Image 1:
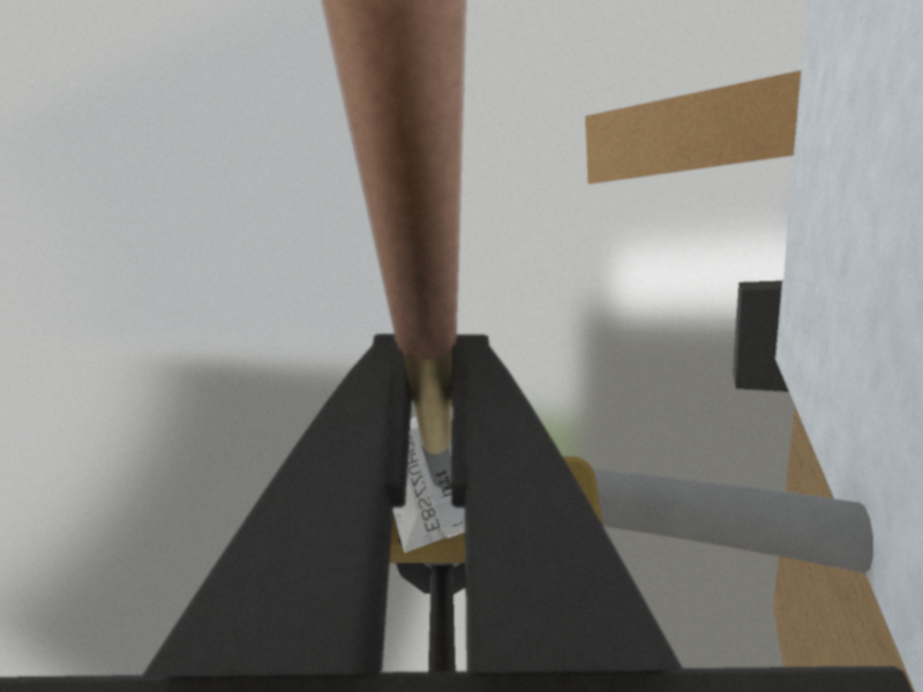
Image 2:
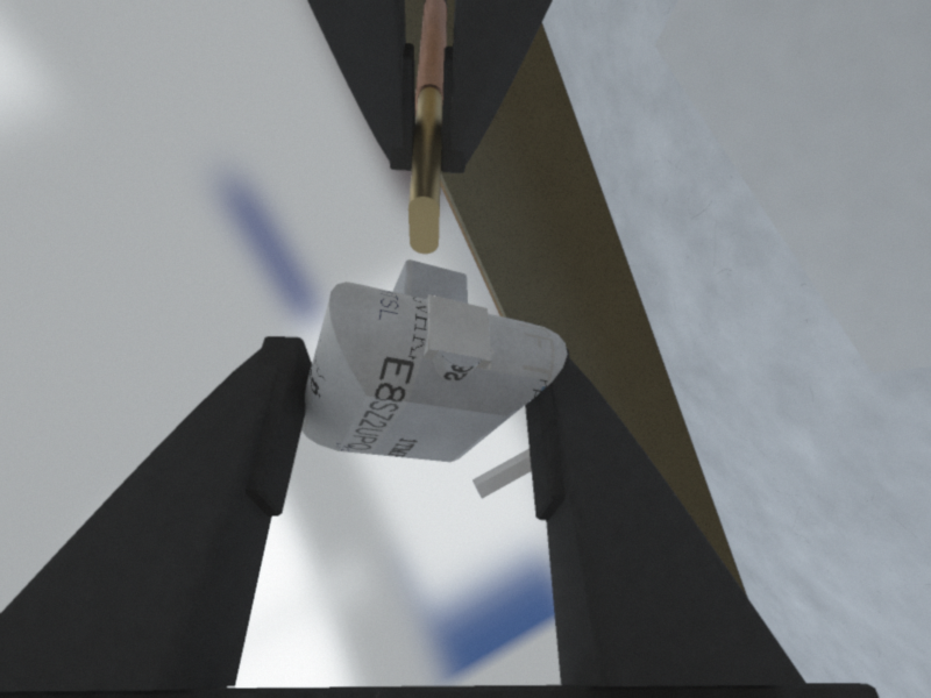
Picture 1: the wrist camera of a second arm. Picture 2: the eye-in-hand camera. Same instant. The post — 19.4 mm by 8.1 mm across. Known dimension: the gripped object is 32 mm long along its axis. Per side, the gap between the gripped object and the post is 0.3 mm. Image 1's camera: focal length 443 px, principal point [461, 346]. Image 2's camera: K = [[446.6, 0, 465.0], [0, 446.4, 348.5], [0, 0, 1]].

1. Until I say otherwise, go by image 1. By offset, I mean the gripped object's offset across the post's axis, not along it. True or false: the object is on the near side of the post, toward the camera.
True
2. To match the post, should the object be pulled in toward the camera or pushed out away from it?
Pushed out
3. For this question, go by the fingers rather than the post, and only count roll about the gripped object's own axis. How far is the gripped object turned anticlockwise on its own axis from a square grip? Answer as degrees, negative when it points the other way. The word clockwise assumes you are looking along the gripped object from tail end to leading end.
-19
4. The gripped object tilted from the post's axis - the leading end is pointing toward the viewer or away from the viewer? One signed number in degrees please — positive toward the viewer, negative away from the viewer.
2
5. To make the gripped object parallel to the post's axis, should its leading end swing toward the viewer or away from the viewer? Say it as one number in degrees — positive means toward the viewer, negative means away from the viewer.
-2
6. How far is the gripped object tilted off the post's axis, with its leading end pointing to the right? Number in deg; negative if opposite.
-1
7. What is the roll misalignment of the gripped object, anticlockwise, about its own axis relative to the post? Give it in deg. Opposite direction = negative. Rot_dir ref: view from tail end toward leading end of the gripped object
-19
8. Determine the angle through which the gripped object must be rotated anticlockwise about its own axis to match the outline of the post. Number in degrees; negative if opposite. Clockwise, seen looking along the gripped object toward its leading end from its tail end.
19
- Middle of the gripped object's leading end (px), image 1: [438, 457]
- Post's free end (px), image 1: [436, 418]
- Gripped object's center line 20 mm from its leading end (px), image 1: [441, 469]
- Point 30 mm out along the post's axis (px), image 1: [438, 448]
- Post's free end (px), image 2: [424, 227]
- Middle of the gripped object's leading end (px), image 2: [419, 300]
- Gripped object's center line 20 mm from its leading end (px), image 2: [417, 379]
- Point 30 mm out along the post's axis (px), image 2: [419, 314]
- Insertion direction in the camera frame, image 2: [-0.02, -0.82, 0.57]
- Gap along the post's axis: 28.9 mm
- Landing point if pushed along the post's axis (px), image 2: [424, 217]
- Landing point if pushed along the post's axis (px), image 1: [436, 430]
